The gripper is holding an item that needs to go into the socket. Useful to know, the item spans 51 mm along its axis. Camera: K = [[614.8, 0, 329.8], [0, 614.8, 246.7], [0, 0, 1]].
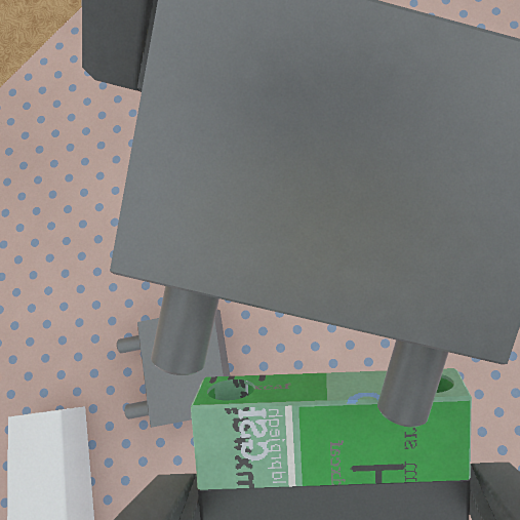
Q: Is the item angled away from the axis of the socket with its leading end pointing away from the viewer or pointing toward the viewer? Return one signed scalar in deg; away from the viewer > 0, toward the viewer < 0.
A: 1
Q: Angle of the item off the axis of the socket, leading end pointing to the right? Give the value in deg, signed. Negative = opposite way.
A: -16
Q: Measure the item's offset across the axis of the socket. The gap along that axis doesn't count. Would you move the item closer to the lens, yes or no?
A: No
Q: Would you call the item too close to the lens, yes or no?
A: Yes
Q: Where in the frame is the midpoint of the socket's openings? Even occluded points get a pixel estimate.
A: (330, 385)
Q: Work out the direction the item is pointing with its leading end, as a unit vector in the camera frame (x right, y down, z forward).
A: [-0.24, 0.95, 0.21]
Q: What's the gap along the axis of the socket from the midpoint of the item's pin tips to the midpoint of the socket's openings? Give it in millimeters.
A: 5.4 mm
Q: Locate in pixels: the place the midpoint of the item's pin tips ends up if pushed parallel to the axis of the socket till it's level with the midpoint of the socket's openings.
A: (292, 425)
